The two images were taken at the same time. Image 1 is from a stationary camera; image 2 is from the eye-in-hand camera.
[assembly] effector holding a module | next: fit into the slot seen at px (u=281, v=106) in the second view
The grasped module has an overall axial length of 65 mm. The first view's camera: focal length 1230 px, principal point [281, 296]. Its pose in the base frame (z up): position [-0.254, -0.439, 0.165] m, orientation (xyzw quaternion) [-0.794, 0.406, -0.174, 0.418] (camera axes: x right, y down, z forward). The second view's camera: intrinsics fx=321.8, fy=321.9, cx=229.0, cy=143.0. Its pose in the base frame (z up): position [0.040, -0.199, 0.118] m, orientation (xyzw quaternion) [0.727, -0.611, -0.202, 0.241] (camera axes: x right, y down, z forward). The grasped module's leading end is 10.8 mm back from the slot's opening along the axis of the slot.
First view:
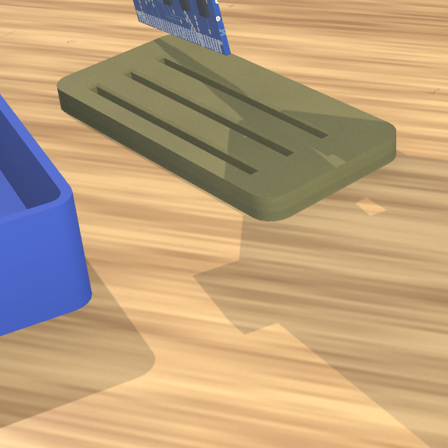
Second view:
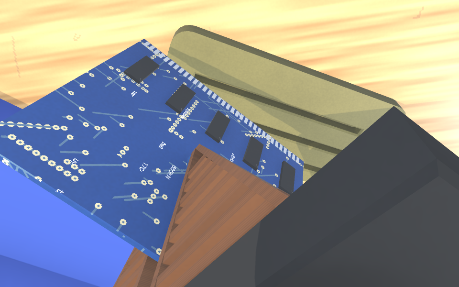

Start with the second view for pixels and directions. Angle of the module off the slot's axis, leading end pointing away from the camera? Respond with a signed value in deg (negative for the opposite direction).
6
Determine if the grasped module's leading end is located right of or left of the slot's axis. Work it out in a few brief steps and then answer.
Leading end at [226, 104], slot at [281, 106]
Gap along the axis ≈ 10.8 mm
Pushed straight in, it lands at [227, 90]
Its miss has a component of 52.2 px left
Scale that way ≈ 2.59 px/mm
Offset = 52.2 / 2.59 = 20.2 mm
Answer: Left
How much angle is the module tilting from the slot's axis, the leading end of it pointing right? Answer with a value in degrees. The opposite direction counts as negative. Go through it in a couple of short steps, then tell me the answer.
Leading end at [226, 104]
50 mm back along its center line: [176, 198]
If it were straight, that would be at [225, 213]
The difference has a component of 44.8 px left
At about 4.32 px/mm, that's 44.8 / 4.32 = 10.4 mm
Its rear end leans asin(10.4 / 50) = 12° that way, so its leading end points right
Answer: 12
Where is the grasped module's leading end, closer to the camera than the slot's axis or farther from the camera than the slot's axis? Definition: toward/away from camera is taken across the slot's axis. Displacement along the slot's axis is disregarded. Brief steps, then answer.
The second view: leading end at [226, 104], slot at [281, 106]
The first view: leading end at [181, 36], slot at [237, 93]
Let g be the gap along the axis, d the offset away from the second view's camera, and s the offset to the right in the second view
s ≈ -20.1 mm
In the second view it looks -5.8 mm out along the axis: 0.52 g + 0.84 d + 0.13 s = -5.8
In the first view it looks 17.5 mm out along the axis: 0.89 g - 0.42 d - 0.17 s = 17.5
Solving: g = 10.9 mm, d = -10.5 mm
Answer: Closer
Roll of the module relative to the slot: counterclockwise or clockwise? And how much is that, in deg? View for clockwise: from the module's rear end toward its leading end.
15° clockwise
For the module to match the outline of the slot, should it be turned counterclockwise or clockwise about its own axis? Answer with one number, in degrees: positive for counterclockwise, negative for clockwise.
15
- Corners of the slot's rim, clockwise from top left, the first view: [157, 59], [164, 56], [328, 132], [320, 136]
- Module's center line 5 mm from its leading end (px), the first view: [176, 19]
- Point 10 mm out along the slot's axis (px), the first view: [234, 61]
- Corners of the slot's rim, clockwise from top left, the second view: [196, 74], [360, 129], [357, 134], [194, 80]
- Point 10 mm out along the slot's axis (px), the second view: [285, 120]
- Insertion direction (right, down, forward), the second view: [0.00, -0.60, 0.80]
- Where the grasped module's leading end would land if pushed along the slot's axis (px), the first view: [185, 71]
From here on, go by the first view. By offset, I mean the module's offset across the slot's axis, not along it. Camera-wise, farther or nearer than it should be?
Farther
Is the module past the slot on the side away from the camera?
Yes
